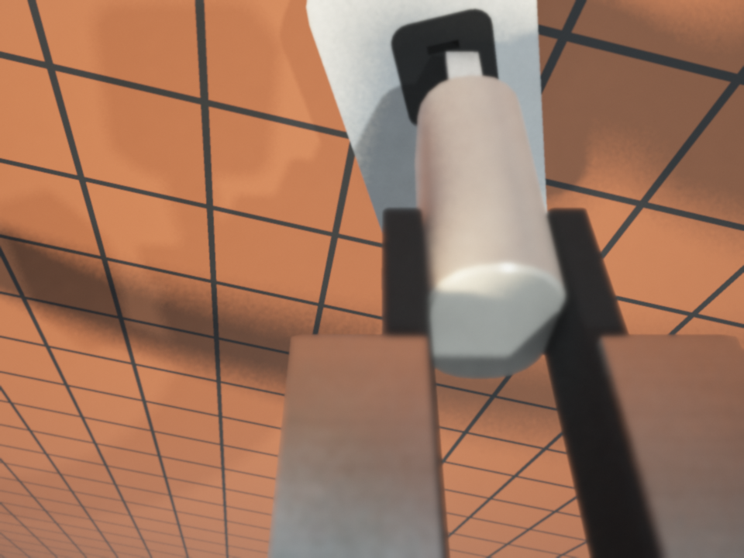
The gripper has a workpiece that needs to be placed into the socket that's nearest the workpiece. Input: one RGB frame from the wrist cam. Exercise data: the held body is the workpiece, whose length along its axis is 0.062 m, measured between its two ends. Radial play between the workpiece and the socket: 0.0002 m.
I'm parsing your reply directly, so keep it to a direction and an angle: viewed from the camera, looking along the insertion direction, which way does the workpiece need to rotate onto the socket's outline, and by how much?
counterclockwise 14°

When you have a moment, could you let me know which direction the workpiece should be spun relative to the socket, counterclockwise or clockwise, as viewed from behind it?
Counterclockwise

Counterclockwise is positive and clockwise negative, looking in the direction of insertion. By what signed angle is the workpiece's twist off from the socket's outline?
-14°

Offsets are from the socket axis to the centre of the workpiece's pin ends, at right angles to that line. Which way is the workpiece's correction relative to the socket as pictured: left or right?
Left

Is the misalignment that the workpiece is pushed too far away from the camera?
No
